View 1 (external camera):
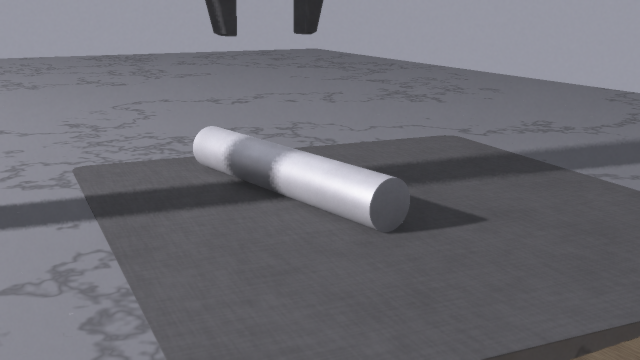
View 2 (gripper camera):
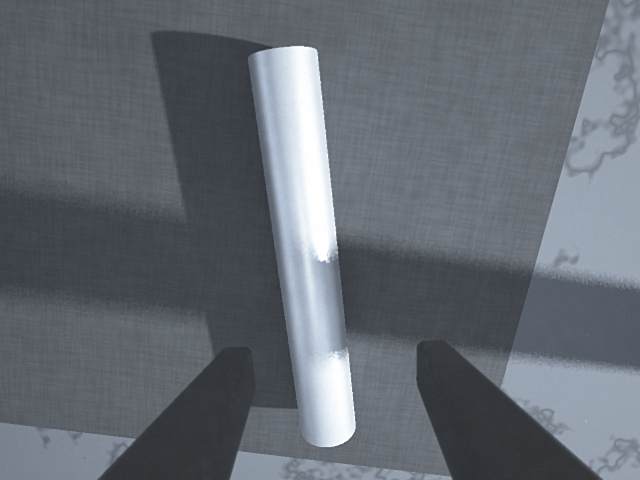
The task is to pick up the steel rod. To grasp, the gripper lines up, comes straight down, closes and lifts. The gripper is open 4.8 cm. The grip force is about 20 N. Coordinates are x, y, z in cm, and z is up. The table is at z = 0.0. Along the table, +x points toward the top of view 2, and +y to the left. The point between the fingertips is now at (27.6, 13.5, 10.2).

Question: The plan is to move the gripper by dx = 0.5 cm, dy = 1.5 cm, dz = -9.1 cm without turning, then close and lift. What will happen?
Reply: It's held firmly, and lifts cleanly.

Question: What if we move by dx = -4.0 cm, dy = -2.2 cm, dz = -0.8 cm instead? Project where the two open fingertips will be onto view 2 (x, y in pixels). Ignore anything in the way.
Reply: (327, 460) and (469, 456)

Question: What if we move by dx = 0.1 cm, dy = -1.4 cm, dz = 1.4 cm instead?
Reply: (298, 394) and (484, 389)

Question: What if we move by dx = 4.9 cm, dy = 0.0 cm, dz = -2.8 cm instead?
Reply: (262, 192) and (406, 185)

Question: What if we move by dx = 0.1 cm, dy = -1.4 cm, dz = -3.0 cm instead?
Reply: (306, 320) and (438, 315)

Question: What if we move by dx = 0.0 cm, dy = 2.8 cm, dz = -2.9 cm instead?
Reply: (191, 323) and (322, 318)

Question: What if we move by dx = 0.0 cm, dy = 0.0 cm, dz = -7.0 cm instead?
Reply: (279, 284) and (383, 280)

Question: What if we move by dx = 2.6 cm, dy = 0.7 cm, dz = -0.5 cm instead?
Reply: (228, 278) and (392, 272)

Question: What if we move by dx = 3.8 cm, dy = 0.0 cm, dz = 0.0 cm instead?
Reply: (248, 246) and (424, 239)
